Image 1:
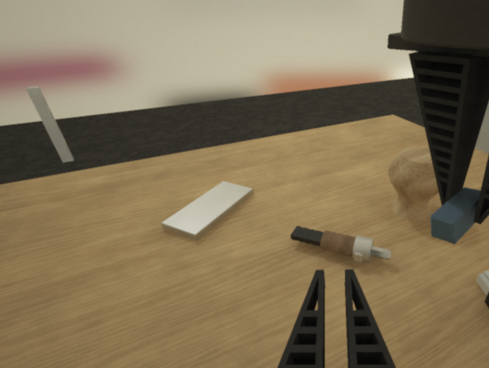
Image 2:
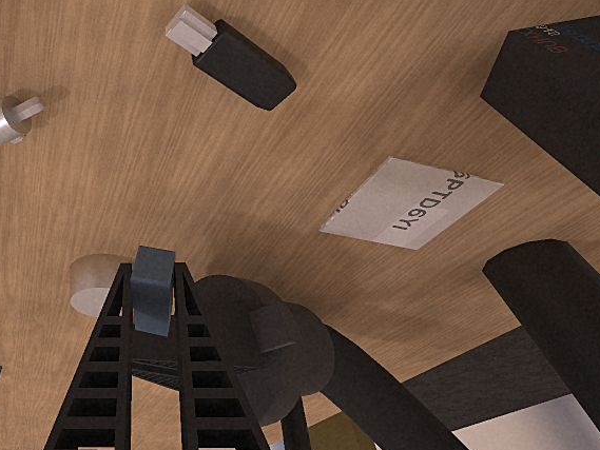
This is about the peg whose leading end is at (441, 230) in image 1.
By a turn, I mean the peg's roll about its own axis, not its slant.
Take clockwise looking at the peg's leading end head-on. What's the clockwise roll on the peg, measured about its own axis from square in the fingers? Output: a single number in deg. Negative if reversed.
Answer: -12.0

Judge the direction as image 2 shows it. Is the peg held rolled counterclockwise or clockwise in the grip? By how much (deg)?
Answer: 12.0° clockwise

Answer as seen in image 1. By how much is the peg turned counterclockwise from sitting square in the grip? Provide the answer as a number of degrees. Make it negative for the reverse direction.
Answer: 12.0
